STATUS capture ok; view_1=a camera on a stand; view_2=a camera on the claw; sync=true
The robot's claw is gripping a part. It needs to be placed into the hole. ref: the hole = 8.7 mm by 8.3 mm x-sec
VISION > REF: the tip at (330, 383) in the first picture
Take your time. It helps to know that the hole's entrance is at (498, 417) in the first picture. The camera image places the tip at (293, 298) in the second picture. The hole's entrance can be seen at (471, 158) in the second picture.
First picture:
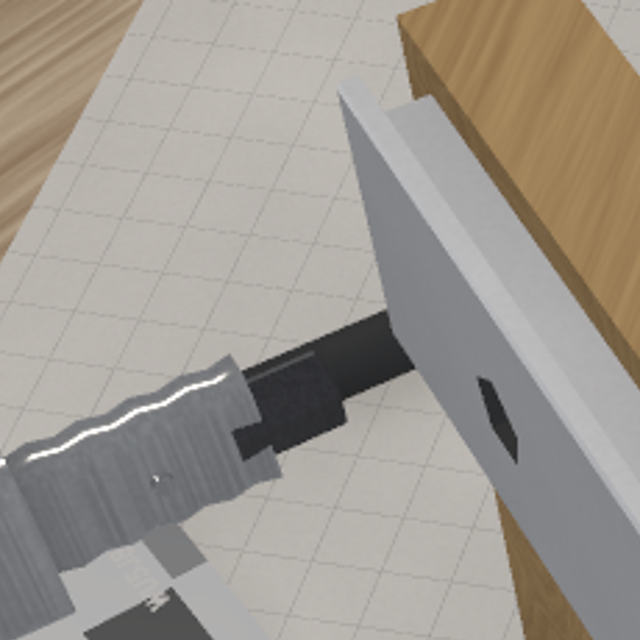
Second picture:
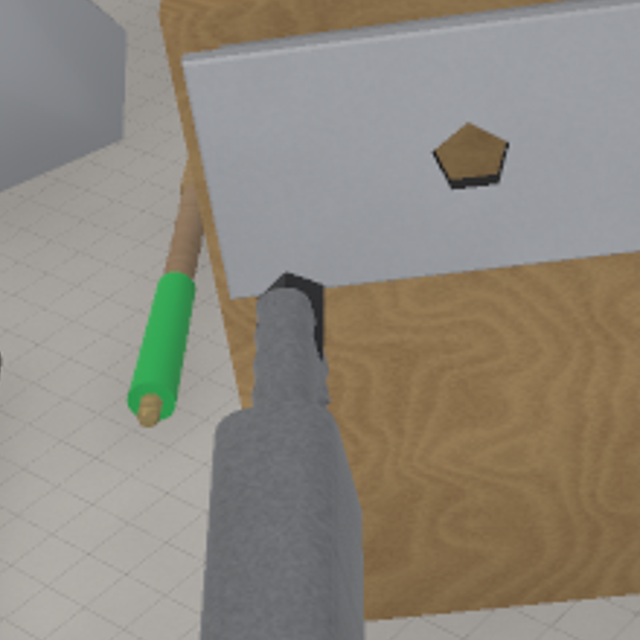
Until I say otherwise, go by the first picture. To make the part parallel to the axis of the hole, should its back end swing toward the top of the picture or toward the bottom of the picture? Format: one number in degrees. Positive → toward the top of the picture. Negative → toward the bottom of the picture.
2
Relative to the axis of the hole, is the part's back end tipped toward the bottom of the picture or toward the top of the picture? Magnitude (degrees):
Down, 2°
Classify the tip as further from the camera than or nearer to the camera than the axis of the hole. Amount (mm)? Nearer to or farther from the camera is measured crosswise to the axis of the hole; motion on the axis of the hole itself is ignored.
Further, 22 mm
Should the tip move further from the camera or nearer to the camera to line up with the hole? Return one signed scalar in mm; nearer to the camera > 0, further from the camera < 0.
22
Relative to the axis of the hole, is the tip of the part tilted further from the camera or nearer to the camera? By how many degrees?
Nearer, 2°
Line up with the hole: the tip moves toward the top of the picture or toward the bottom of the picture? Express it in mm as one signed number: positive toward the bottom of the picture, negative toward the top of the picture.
8
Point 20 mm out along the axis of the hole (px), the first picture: (289, 502)
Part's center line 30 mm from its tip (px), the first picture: (31, 516)
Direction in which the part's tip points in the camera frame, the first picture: [0.86, -0.44, 0.24]
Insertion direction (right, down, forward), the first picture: [0.87, -0.41, 0.29]
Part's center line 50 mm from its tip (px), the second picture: (286, 621)
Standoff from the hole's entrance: 9 mm
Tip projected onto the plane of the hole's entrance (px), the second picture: (295, 255)
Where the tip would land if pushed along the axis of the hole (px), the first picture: (418, 348)
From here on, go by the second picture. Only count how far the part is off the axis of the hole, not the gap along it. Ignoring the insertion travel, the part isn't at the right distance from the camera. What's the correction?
Bring it closer to the camera.
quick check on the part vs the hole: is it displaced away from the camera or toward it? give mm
away from the camera, 12 mm
